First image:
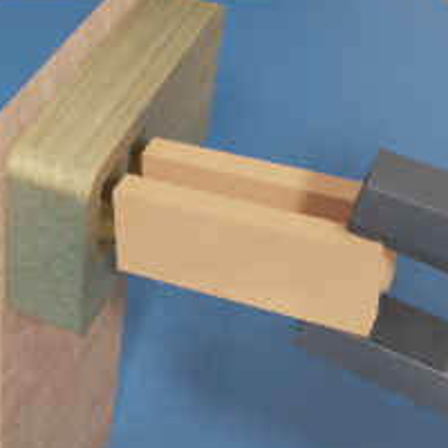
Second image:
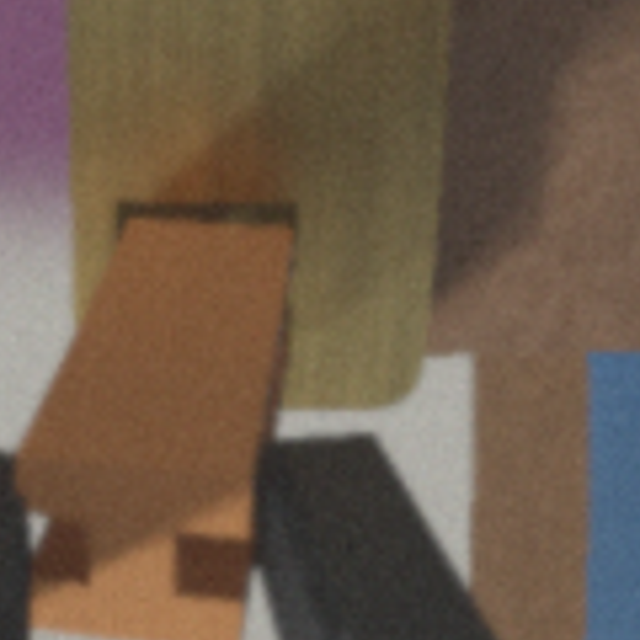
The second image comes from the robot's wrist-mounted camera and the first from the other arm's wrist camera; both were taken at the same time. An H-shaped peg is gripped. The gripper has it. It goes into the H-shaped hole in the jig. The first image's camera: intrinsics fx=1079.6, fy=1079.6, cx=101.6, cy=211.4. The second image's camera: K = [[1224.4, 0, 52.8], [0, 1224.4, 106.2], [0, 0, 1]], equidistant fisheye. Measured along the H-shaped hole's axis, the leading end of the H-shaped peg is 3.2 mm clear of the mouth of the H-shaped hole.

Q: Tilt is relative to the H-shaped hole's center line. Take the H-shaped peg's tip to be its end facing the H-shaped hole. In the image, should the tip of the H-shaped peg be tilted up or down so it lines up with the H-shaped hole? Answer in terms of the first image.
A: up
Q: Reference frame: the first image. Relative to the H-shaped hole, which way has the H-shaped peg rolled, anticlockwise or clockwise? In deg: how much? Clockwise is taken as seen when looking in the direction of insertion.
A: 0°
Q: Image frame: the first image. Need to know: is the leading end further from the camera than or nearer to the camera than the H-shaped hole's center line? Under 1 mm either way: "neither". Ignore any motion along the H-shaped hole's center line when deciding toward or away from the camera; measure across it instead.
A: neither
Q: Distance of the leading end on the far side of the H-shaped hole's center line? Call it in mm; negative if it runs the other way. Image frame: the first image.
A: 0.4
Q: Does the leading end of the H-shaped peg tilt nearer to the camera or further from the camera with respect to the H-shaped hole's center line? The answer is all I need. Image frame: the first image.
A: further
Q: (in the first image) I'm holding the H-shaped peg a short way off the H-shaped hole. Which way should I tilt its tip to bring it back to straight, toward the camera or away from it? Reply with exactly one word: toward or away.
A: toward
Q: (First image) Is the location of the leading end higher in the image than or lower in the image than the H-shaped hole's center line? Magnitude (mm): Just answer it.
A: 0.4 mm lower
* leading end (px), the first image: [136, 203]
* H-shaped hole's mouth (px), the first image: [121, 195]
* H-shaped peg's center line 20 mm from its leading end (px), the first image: [233, 226]
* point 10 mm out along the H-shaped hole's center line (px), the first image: [168, 211]
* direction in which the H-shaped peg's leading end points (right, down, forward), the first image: [-0.90, -0.22, 0.38]
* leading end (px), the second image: [210, 297]
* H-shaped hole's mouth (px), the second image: [205, 286]
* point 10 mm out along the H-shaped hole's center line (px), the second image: [205, 323]
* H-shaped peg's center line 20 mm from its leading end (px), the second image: [184, 384]
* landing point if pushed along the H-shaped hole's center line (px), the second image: [209, 286]
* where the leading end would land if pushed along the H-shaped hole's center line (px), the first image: [121, 197]
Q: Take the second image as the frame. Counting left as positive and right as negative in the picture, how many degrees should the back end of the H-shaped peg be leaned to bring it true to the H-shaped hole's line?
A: -8°
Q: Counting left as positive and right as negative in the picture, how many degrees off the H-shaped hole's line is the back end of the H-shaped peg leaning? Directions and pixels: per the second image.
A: 8°
